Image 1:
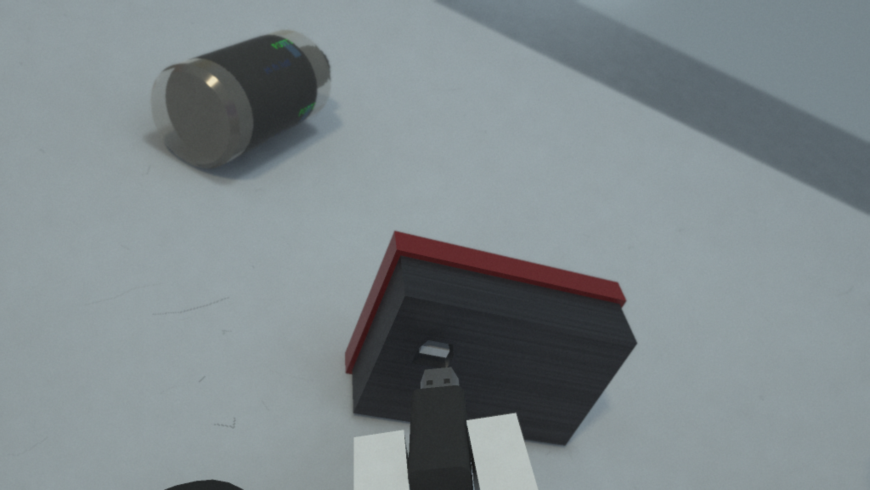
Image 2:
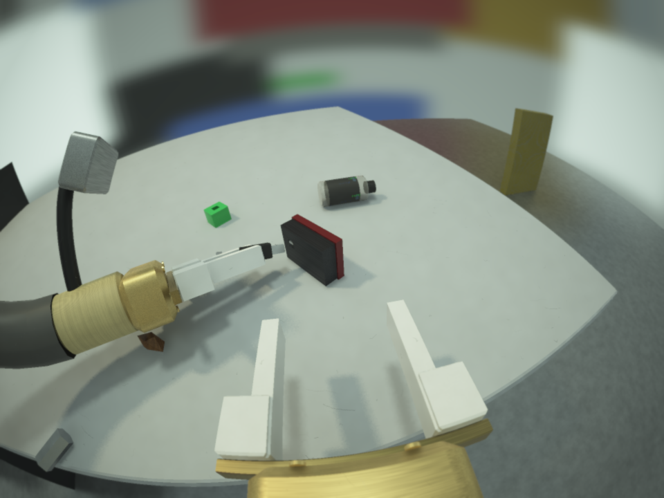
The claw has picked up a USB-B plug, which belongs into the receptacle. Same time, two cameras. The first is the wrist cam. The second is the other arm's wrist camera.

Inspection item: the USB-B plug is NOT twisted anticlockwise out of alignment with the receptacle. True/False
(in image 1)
False

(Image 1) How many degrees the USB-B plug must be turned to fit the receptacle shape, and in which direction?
26° clockwise

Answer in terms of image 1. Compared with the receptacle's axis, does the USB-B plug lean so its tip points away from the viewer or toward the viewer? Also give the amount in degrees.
away, 18°

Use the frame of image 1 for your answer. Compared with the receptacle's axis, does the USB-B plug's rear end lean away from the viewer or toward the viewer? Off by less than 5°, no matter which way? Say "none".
toward

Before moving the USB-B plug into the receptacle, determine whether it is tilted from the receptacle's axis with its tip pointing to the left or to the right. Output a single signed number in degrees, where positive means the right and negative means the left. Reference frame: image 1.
4

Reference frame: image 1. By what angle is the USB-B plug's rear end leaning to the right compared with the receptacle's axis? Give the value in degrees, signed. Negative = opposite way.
-4

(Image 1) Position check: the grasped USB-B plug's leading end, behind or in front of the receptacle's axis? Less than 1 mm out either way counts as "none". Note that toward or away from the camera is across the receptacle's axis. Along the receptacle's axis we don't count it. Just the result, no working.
none
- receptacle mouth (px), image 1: [434, 354]
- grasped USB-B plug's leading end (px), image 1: [439, 382]
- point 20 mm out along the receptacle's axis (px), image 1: [445, 426]
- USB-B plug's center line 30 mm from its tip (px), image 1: [441, 472]
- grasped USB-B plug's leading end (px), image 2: [282, 247]
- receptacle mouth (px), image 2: [290, 243]
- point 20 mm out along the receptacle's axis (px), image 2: [272, 254]
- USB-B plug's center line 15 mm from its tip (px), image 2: [266, 250]
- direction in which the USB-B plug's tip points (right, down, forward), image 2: [0.84, -0.17, 0.51]
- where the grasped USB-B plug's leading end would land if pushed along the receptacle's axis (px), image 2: [290, 243]
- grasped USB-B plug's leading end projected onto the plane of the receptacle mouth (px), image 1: [435, 354]
